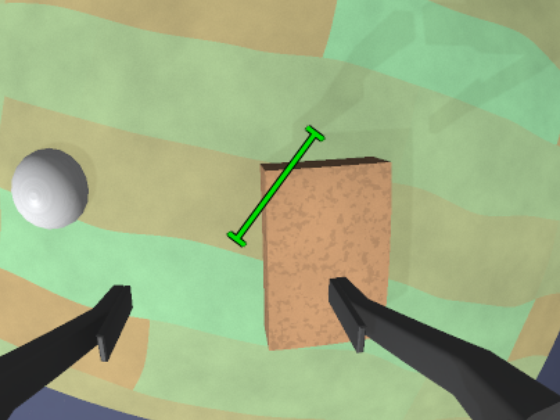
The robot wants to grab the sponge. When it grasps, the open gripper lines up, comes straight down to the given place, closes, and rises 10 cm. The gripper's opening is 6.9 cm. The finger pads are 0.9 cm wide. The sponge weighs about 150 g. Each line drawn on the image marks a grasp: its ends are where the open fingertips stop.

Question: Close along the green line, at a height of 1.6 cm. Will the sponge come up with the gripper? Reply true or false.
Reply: false
